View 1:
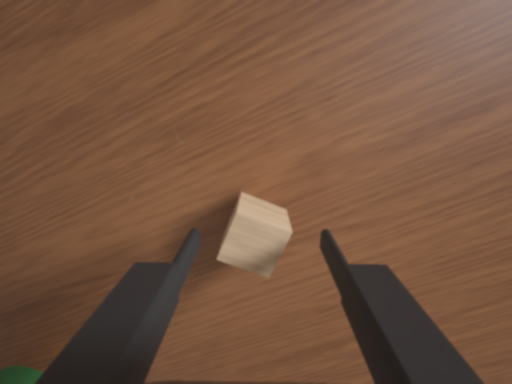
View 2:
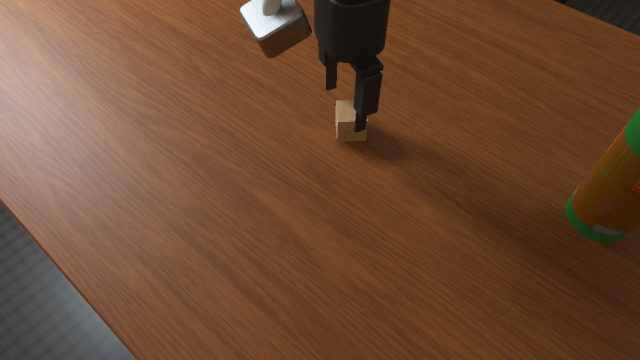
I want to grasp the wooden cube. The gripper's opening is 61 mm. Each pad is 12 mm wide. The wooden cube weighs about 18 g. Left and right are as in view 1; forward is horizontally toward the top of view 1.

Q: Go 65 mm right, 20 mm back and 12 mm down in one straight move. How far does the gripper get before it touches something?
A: About 19 mm
